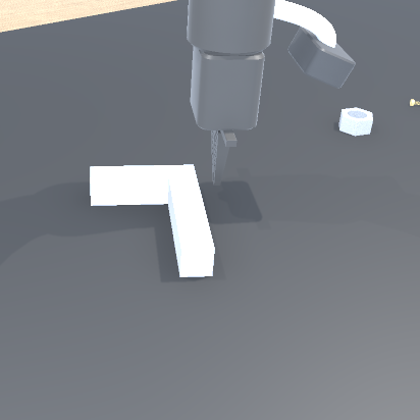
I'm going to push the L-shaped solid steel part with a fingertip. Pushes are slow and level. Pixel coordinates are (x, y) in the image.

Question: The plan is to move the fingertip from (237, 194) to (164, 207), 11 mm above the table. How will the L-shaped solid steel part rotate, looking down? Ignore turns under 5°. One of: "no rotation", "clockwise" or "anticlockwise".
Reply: no rotation
